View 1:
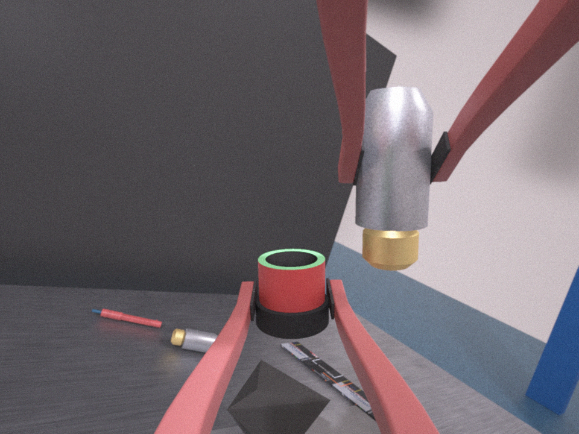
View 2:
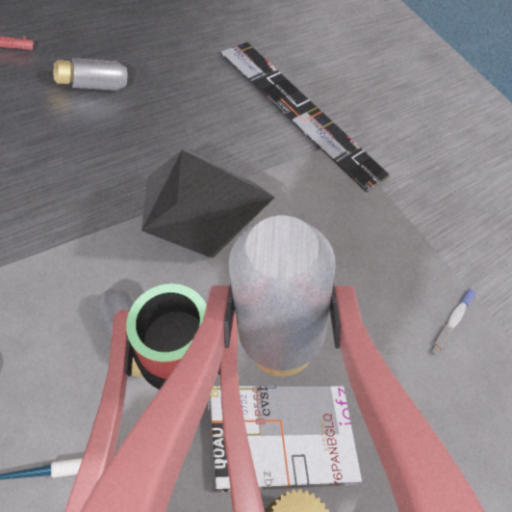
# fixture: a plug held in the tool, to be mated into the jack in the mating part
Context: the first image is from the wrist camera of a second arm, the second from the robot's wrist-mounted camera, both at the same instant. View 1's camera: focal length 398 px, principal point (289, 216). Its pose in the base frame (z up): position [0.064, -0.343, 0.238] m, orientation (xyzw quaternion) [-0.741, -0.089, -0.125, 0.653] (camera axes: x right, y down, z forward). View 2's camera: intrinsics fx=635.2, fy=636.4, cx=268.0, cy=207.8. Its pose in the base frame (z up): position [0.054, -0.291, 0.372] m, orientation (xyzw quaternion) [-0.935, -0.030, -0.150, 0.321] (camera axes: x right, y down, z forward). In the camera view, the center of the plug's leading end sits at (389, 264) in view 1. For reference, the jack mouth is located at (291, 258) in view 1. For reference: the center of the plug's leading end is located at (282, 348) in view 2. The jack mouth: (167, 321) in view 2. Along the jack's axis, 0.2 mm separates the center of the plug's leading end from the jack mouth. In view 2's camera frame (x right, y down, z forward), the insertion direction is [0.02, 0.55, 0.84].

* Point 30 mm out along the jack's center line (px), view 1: (290, 173)
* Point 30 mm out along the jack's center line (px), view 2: (149, 272)
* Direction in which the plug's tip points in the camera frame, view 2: [0.02, 0.56, 0.83]
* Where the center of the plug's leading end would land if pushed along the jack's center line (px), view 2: (282, 348)
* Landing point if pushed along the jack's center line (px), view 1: (389, 265)

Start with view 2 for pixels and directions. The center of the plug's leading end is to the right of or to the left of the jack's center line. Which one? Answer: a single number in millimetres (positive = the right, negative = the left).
30.0

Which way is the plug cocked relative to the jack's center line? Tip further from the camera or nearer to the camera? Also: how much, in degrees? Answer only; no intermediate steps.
1° nearer

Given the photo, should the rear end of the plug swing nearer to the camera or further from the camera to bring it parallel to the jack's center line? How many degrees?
1° nearer

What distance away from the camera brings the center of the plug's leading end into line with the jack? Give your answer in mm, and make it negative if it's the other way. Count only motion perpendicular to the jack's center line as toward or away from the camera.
15.3

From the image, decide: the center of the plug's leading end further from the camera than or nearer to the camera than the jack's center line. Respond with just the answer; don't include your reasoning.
Nearer
